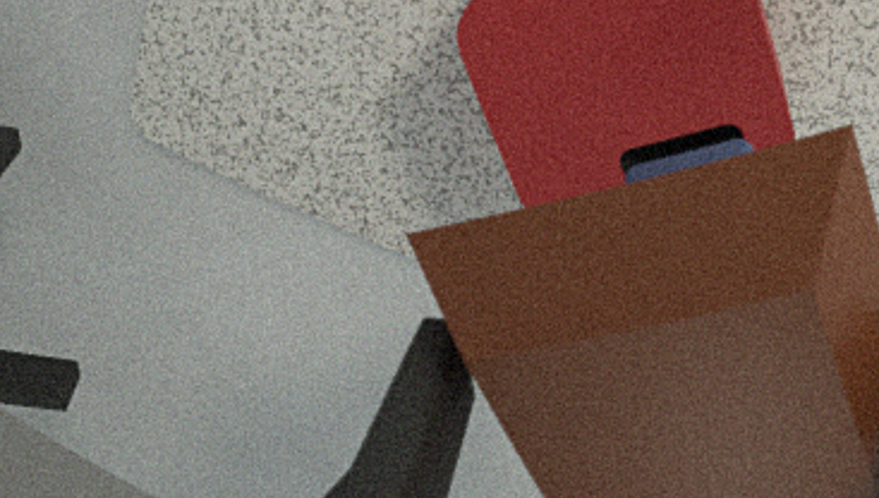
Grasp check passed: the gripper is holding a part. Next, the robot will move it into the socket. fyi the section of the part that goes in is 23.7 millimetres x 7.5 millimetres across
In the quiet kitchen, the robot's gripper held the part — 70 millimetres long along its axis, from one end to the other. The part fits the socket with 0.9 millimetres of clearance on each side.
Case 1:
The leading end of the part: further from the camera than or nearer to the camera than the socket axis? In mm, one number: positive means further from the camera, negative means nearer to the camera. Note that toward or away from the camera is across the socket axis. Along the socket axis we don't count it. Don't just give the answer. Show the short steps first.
Tip at (691, 168), socket at (683, 156)
Gap along the axis ≈ 16.9 mm
Pushed straight in, it lands at (691, 126)
Its miss has a component of 29.7 px nearer to the camera
Scale that way ≈ 4.43 px/mm
Offset = 29.7 / 4.43 = 6.7 mm
So: -6.7
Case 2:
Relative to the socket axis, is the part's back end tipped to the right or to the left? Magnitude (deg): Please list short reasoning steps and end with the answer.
Tip at (691, 168)
50 mm back along its center line: (687, 347)
If it were straight, that would be at (692, 346)
The difference has a component of 4.2 px to the left
At about 7.38 px/mm, that's 4.2 / 7.38 = 0.6 mm
Its back end leans asin(0.6 / 50) = 1° that way, so its tip points to the right
So: 1 degree left
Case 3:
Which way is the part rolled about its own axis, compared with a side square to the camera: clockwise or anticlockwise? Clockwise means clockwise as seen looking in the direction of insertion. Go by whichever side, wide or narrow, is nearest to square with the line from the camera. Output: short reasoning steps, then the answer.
Across its tip, its midline runs from (632, 183) to (751, 152)
Square to the camera, that would run from (629, 167) to (754, 169)
So it's rolled about 18° anticlockwise
So: anticlockwise
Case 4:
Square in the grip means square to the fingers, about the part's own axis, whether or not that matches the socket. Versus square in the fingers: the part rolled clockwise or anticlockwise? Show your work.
Across its tip, its midline runs from (632, 183) to (751, 152)
Square in the fingers, that would run from (629, 168) to (754, 168)
So it's rolled about 17° anticlockwise
So: anticlockwise
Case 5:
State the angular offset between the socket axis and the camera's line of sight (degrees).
29
